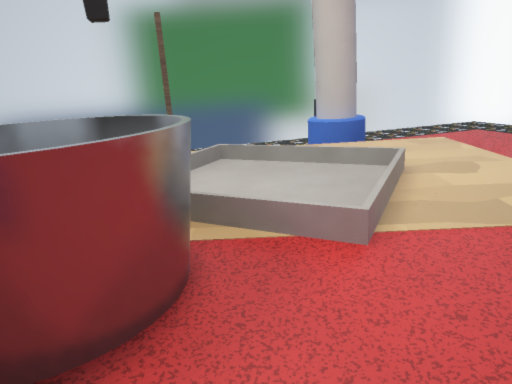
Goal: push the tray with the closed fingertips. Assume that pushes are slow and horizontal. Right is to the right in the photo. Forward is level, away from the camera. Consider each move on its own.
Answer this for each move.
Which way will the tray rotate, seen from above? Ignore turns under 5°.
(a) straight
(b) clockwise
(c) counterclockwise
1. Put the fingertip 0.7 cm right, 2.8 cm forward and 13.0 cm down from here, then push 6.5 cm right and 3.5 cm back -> a
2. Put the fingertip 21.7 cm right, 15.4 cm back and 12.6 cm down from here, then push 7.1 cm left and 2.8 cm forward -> b
